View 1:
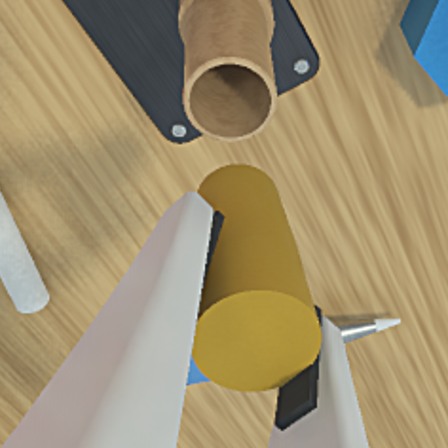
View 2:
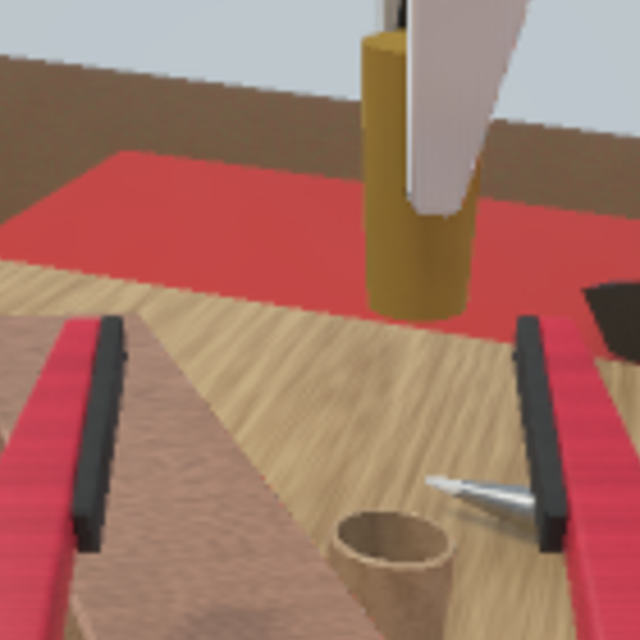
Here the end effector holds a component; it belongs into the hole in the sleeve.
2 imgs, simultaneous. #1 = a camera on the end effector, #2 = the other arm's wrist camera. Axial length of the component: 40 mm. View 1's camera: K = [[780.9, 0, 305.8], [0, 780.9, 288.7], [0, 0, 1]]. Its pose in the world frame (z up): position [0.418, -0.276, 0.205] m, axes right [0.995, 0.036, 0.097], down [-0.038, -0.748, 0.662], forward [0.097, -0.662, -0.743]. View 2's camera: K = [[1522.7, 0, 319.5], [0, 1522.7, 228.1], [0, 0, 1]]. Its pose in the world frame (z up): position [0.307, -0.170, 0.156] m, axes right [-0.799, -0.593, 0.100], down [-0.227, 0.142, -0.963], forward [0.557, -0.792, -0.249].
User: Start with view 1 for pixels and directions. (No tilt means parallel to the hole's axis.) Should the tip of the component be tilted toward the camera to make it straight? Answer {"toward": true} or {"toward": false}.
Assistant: {"toward": true}
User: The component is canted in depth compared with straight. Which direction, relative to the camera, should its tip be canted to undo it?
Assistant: Toward the camera
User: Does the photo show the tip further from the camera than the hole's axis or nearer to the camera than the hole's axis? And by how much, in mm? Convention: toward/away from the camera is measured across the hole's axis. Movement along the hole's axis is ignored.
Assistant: nearer, 0.8 mm
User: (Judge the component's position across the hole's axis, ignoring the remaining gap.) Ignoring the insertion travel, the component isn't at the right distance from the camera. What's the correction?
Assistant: Move it farther from the camera.
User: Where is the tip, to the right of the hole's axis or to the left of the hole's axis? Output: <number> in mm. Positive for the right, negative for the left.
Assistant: +0.3
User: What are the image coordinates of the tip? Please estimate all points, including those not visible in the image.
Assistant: (237, 201)
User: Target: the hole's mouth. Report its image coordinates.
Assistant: (230, 102)
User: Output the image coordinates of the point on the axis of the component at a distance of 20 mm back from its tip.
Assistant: (245, 263)
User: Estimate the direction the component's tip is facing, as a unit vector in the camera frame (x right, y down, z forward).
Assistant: [-0.14, -0.58, 0.80]
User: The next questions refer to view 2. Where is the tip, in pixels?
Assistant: (417, 303)
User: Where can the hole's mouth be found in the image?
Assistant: (392, 536)
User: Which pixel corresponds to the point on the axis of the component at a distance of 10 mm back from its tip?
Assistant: (419, 240)
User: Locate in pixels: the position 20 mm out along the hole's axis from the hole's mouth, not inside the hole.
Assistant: (407, 416)
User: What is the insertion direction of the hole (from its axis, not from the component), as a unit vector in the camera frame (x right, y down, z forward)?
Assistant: [-0.10, 0.96, 0.25]
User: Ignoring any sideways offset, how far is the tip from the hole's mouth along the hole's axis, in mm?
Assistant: 38.3 mm
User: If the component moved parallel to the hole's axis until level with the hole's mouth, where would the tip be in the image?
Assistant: (388, 537)
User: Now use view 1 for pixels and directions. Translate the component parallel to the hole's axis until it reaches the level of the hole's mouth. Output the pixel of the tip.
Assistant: (231, 98)
